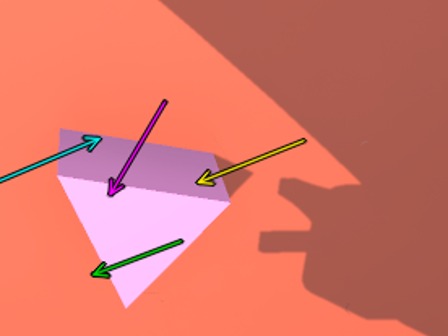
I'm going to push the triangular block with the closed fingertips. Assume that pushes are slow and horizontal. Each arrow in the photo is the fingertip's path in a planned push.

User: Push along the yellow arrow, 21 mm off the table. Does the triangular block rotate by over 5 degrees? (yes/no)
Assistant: no
